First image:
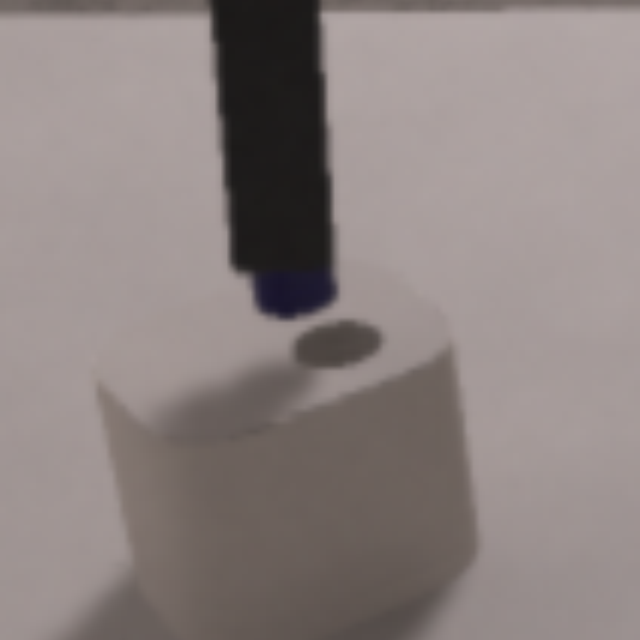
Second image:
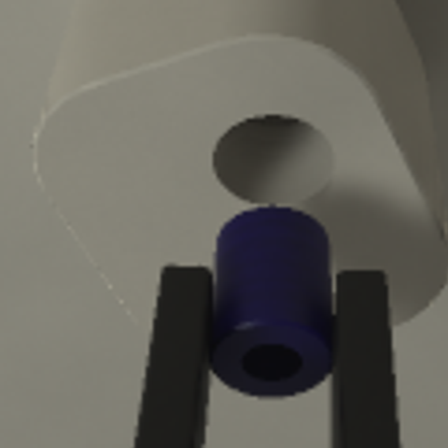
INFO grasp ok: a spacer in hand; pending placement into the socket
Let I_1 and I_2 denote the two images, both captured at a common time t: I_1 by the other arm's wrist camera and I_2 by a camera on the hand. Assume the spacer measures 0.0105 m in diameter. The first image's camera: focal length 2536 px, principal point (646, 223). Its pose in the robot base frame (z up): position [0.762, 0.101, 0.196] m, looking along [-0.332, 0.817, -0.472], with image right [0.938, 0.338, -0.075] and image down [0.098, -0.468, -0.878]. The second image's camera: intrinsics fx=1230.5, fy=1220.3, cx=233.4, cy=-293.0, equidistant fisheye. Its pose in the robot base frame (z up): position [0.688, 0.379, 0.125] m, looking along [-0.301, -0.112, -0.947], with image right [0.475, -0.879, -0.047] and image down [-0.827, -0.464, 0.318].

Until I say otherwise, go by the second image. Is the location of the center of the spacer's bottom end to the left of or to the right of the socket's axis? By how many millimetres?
Right, 0.2 mm
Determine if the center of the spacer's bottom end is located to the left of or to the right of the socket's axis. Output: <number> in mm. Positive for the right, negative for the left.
0.2
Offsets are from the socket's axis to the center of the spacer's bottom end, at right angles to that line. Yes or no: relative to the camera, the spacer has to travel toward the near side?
Yes
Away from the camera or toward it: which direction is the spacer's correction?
Toward the camera.
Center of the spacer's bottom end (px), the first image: (296, 297)
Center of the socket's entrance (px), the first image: (337, 344)
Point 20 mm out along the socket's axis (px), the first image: (315, 205)
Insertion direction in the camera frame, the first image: [0.08, 0.88, 0.47]
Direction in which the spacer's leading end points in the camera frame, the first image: [0.07, 0.87, 0.49]
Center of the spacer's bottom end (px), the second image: (272, 246)
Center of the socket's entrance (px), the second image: (273, 162)
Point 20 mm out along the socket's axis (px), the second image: (268, 310)
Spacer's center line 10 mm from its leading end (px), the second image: (272, 323)
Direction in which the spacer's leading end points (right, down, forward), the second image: [0.03, -0.32, 0.95]
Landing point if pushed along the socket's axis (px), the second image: (274, 193)
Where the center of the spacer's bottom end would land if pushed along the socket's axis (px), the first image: (304, 349)
